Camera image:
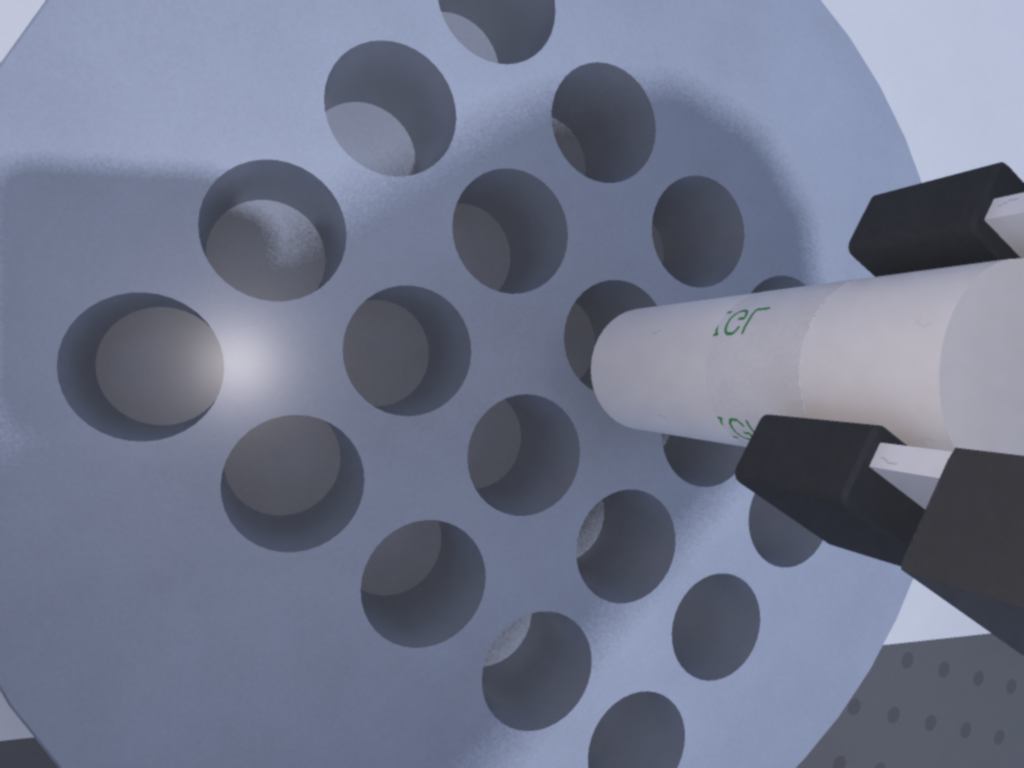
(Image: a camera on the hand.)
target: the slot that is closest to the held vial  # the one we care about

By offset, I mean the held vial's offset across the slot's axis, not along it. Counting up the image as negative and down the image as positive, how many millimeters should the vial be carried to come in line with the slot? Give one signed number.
-7 mm
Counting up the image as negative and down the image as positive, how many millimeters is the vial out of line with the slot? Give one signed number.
+7 mm
